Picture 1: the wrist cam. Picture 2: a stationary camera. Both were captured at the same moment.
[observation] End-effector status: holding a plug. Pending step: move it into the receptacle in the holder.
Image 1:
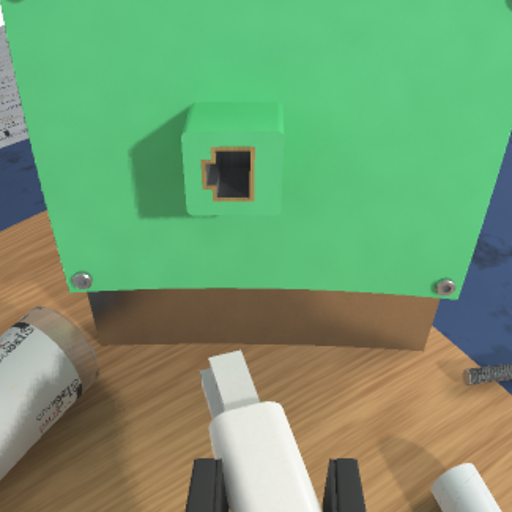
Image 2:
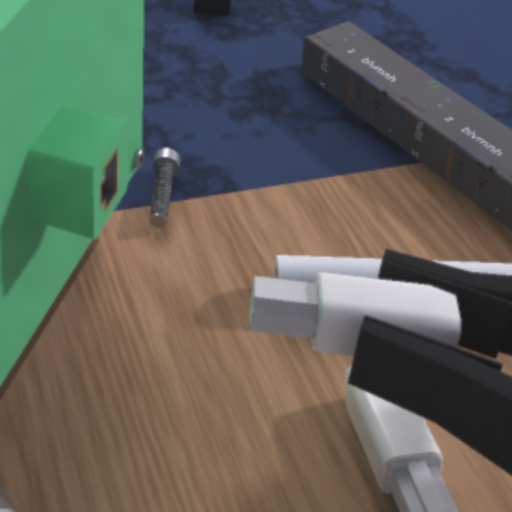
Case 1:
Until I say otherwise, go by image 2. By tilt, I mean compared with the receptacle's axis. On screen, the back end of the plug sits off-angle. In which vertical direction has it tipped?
Up
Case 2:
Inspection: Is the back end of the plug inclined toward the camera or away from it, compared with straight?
The back end is inclined 15° away from the camera.
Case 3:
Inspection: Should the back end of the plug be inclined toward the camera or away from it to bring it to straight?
The back end should be inclined 15° toward the camera.
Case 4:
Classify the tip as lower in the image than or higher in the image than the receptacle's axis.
Lower
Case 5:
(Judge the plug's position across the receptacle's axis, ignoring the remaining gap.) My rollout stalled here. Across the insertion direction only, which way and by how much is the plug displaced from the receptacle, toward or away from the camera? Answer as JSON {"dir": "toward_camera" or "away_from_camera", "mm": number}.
{"dir": "away_from_camera", "mm": 18}
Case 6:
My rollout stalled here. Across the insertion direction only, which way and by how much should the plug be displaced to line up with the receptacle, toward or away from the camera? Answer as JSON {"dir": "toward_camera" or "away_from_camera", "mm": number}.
{"dir": "toward_camera", "mm": 18}
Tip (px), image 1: (226, 371)
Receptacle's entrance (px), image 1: (233, 174)
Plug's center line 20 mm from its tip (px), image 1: (253, 450)
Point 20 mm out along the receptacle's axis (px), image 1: (227, 222)
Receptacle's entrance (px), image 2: (111, 179)
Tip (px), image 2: (251, 303)
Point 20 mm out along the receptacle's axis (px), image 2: (189, 201)
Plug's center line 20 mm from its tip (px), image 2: (336, 313)
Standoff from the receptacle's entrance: 37 mm
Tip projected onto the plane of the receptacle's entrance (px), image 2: (111, 259)
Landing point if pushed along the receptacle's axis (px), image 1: (234, 263)
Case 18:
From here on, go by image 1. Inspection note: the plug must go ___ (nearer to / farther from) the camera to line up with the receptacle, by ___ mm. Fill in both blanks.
Nearer to, 25 mm
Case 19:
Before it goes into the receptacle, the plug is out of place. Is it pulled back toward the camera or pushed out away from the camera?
Pushed out
